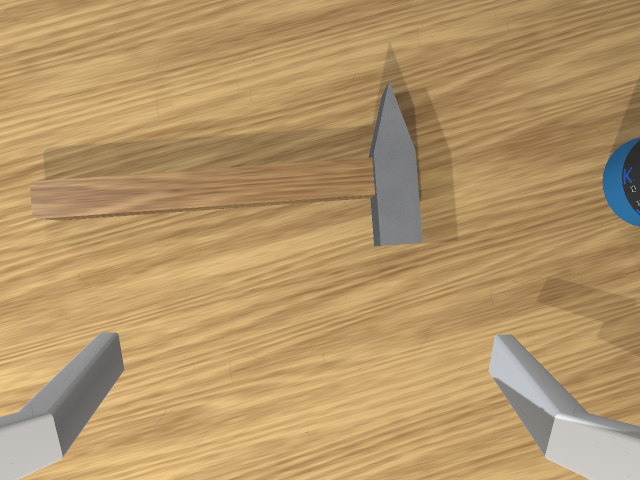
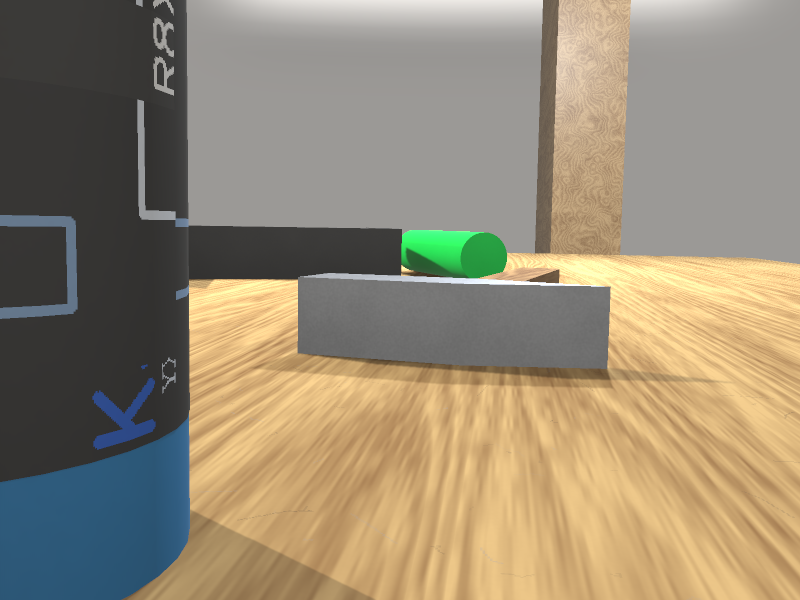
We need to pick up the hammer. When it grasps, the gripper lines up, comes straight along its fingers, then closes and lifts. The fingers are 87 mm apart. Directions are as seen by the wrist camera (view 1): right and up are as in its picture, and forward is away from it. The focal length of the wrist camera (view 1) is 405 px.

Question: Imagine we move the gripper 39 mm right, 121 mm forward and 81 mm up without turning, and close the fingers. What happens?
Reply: It's held firmly, and lifts cleanly.
